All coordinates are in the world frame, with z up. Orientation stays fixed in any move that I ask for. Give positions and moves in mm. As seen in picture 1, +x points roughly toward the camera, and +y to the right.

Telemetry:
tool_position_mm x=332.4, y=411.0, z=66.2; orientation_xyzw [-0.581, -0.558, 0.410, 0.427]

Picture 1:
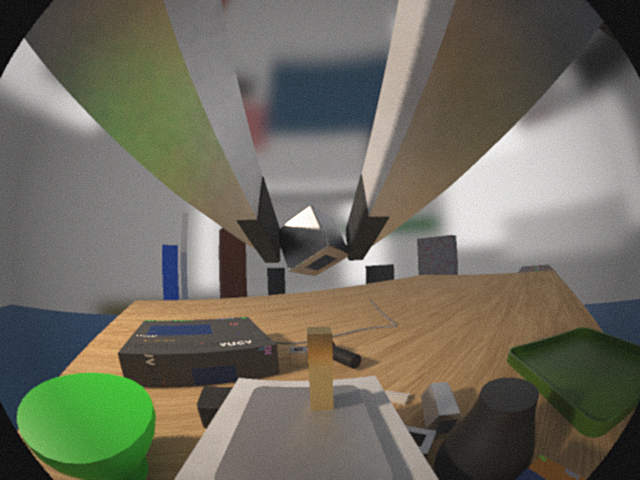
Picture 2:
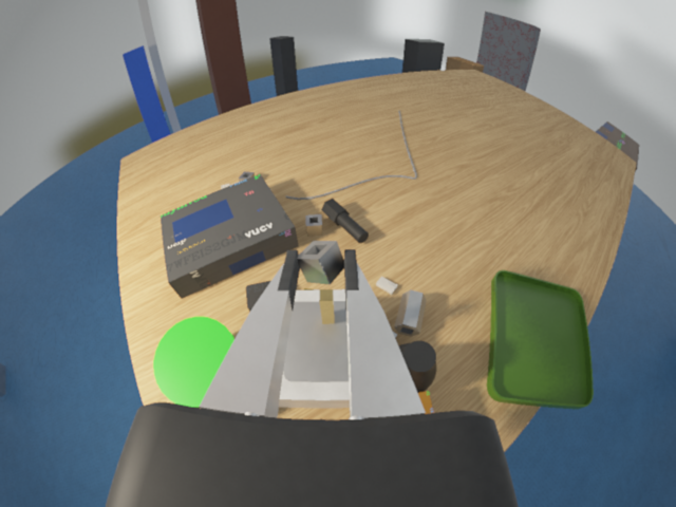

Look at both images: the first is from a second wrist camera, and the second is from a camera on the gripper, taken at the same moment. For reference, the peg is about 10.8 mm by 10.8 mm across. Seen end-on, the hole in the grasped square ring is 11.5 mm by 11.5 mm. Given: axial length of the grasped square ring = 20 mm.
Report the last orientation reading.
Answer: [-0.581, -0.558, 0.410, 0.427]

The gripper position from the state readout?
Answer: x=332.4, y=411.0, z=66.2

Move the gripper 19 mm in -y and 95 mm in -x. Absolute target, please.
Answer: x=237.4, y=392.0, z=66.2
